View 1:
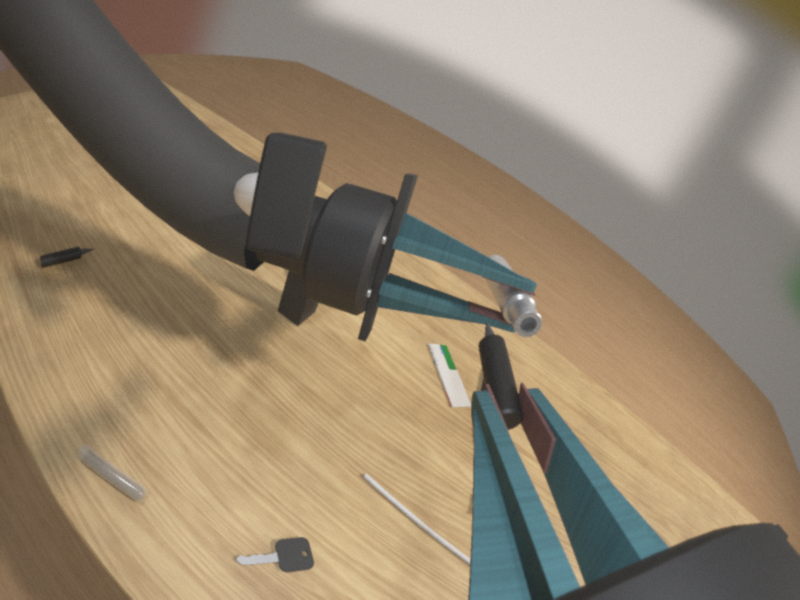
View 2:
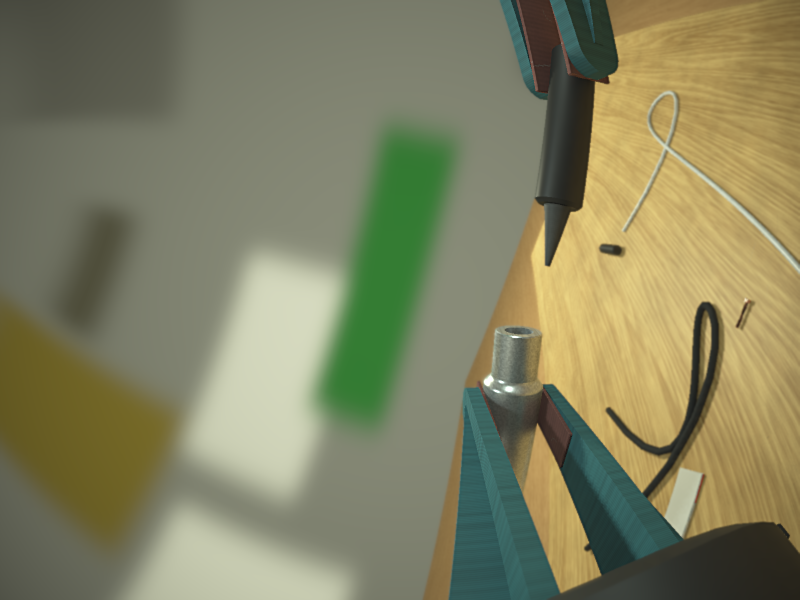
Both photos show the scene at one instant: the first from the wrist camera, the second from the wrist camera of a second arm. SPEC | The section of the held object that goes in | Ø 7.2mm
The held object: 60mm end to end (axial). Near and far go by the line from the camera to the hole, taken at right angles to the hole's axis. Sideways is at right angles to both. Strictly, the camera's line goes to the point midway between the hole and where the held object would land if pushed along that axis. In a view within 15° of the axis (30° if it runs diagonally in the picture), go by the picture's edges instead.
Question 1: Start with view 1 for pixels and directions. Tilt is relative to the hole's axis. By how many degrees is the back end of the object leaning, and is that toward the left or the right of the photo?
6°, toward the left.

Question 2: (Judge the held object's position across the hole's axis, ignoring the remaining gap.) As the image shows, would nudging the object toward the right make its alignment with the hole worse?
No

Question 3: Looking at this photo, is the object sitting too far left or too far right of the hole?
It's sitting too far left.

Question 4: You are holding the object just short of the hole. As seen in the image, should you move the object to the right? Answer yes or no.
Yes

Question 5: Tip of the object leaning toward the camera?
Yes

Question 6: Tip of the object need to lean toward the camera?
No

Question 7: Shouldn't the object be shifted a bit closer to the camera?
No

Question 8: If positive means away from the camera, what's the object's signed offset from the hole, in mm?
-28.4 mm
